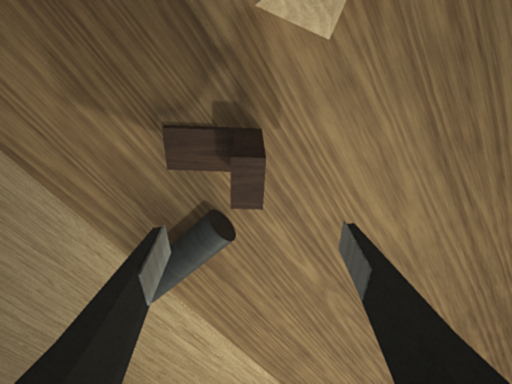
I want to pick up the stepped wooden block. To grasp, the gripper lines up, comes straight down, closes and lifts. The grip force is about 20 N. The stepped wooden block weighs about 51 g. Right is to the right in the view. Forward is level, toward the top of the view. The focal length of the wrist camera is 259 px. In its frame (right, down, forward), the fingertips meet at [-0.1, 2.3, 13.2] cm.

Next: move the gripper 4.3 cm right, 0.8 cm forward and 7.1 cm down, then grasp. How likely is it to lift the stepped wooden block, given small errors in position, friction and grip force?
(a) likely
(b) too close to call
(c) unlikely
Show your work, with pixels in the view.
Open fingertips: [251, 169] and [370, 166]
Their height above the table: 4.8 cm
Way in: a finger hits the stepped wooden block at [251, 195].
Answer: c

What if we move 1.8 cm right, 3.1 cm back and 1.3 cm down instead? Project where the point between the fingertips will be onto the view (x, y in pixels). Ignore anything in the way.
[283, 264]

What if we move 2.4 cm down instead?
[254, 212]

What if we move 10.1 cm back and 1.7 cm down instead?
[254, 331]
